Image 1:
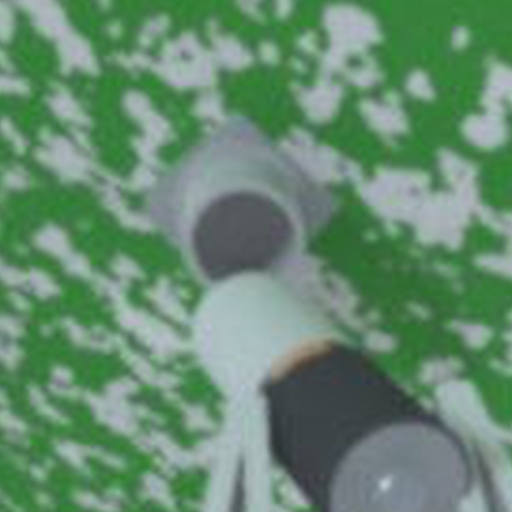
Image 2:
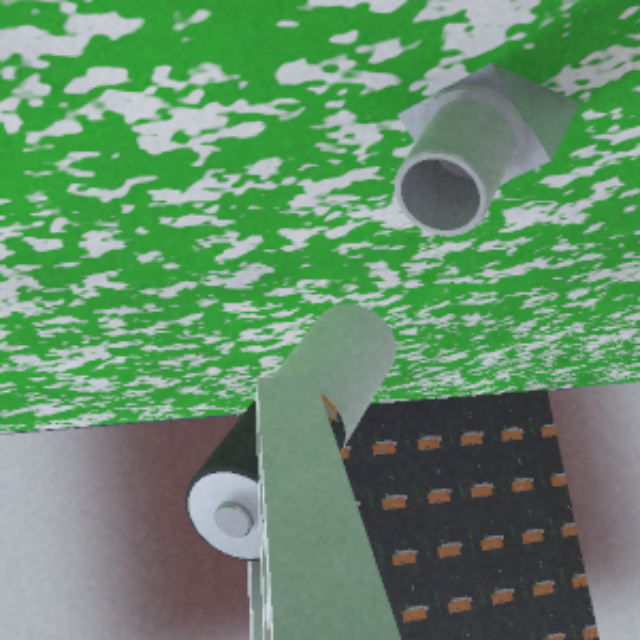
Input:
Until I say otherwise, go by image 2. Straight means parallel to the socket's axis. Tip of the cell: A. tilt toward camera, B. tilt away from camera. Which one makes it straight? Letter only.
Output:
A

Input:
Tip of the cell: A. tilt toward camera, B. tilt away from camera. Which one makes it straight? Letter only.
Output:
A
